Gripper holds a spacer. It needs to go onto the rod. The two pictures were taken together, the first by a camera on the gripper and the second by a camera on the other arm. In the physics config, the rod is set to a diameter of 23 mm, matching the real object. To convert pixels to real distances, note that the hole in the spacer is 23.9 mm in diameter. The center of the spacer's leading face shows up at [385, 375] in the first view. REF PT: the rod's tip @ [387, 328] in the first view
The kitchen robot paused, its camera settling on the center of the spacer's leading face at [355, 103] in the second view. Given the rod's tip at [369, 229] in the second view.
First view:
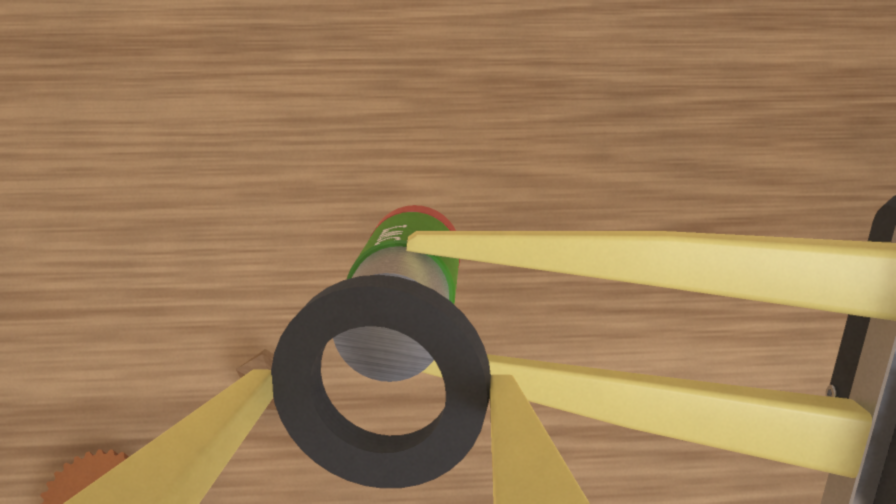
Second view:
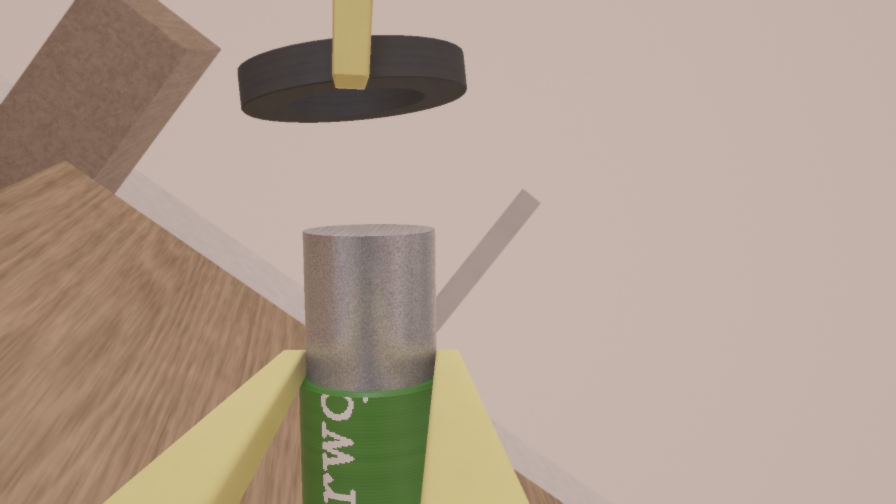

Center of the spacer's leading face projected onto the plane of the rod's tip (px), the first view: [397, 337]
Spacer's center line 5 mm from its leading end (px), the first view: [378, 387]
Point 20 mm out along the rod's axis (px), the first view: [376, 361]
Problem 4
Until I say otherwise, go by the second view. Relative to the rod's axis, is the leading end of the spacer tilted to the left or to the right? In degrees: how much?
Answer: 5° right
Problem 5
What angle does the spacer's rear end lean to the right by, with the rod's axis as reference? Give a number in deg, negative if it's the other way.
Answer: -5
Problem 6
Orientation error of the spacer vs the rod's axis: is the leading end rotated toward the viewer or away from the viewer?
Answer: Toward
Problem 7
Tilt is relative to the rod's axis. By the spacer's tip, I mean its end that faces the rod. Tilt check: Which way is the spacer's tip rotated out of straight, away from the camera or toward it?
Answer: The tip is rotated 7° toward the camera.
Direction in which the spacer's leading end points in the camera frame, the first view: [0.16, -0.29, 0.94]
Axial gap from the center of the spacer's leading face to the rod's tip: 22 mm
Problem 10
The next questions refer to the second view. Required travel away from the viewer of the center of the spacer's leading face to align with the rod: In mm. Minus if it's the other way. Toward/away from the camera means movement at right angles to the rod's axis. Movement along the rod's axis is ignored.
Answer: 2
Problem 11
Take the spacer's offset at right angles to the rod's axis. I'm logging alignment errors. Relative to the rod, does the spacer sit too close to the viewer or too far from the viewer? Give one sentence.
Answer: It sits too close to the viewer.
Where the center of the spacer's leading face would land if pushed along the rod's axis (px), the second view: [358, 230]
